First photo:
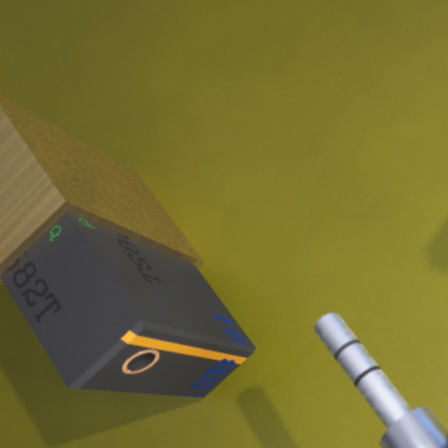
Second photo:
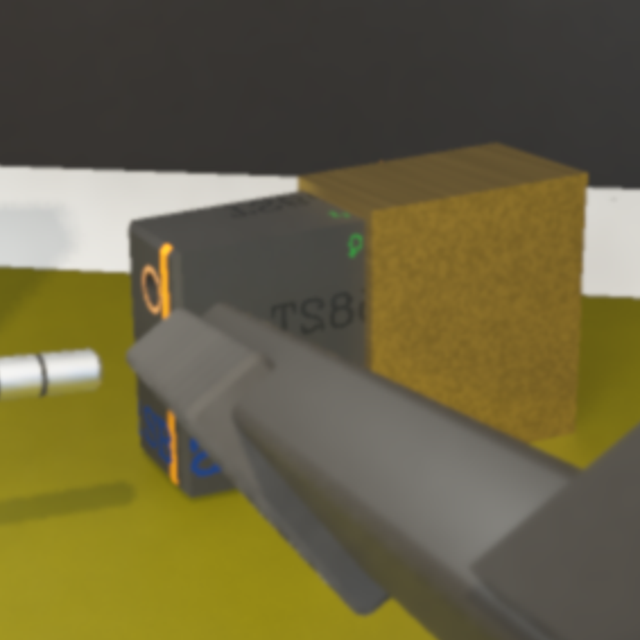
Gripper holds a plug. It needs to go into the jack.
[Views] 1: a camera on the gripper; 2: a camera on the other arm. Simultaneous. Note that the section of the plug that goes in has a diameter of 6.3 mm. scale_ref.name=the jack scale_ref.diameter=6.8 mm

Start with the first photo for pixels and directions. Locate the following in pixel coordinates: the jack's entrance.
[141, 361]
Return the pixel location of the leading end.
[324, 320]
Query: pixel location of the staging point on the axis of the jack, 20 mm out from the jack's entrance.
[183, 425]
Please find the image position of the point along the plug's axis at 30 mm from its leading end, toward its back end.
[404, 426]
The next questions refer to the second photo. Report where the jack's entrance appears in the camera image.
[152, 289]
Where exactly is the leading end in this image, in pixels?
[97, 369]
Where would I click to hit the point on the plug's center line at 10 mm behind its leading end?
[35, 375]
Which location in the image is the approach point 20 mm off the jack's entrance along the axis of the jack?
[49, 308]
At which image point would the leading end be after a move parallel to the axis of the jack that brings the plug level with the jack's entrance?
[255, 339]
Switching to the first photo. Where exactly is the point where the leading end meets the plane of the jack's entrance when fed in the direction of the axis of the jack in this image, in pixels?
[258, 236]
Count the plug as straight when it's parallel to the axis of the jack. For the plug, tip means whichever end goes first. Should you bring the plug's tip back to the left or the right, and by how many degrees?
The left, 2°
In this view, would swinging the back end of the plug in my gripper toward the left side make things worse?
Yes
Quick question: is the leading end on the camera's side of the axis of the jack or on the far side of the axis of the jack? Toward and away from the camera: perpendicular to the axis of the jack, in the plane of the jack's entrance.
Camera's side
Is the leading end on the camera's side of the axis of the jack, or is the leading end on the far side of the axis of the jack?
Camera's side
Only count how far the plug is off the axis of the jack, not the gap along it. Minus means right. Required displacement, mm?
38 mm
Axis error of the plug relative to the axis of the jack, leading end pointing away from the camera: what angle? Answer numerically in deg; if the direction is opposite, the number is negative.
5
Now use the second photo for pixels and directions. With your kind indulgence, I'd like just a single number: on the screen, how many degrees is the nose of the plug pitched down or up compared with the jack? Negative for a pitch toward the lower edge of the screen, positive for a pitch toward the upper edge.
-5°
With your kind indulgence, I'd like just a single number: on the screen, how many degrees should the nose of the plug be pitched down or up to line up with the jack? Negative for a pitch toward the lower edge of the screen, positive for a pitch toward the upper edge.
+5°
